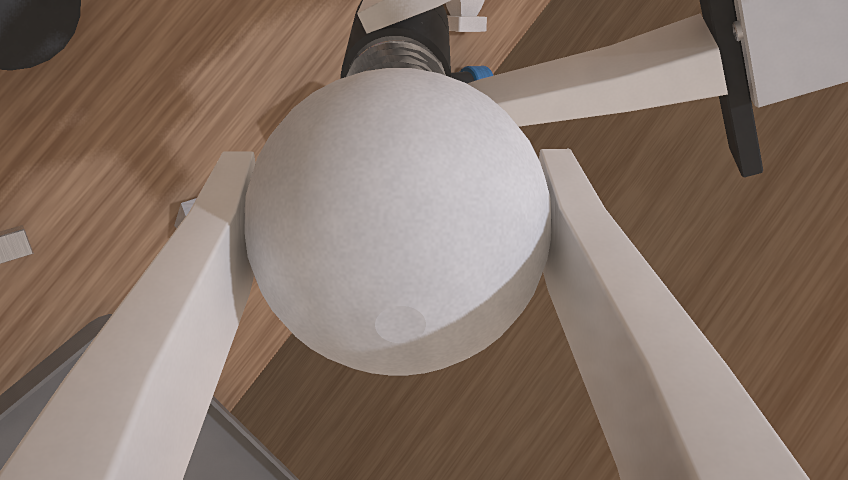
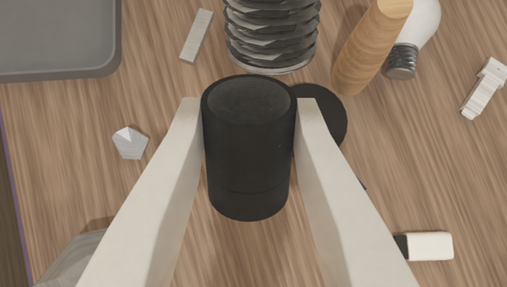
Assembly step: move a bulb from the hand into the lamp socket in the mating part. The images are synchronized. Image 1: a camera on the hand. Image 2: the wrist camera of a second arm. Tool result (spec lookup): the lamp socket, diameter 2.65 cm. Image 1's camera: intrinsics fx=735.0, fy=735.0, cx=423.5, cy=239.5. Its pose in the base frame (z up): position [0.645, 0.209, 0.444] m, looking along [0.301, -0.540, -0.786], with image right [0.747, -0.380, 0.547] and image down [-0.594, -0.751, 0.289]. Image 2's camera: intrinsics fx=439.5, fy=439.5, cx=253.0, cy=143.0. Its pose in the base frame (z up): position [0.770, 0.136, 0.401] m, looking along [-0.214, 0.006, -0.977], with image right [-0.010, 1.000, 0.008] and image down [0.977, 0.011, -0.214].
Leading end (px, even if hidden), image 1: (396, 87)
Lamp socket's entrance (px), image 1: (395, 82)
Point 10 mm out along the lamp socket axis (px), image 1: (394, 97)
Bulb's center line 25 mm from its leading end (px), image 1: (397, 134)
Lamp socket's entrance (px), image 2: (248, 99)
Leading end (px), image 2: (271, 52)
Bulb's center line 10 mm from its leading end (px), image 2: (271, 19)
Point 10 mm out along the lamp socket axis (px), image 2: (249, 72)
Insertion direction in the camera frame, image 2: [-0.01, 0.76, 0.65]
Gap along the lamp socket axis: 19 mm
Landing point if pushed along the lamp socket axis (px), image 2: (268, 106)
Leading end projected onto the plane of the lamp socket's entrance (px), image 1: (399, 57)
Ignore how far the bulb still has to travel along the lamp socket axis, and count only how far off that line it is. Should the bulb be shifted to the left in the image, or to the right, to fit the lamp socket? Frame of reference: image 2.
It should be shifted to the left.
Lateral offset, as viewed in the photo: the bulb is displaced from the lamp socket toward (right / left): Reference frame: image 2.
Right
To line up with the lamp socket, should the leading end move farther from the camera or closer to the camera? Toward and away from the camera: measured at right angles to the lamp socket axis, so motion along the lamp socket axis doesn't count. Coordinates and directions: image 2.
Farther
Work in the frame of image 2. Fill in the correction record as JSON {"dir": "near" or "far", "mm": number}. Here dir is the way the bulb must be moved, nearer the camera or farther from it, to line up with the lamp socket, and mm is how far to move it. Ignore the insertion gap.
{"dir": "far", "mm": 4}
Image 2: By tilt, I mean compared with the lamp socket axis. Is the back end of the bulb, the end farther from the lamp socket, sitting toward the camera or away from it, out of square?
Toward the camera
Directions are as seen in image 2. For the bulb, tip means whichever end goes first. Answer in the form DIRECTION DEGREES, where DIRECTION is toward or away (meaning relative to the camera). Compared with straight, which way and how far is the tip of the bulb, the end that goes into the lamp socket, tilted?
away 2
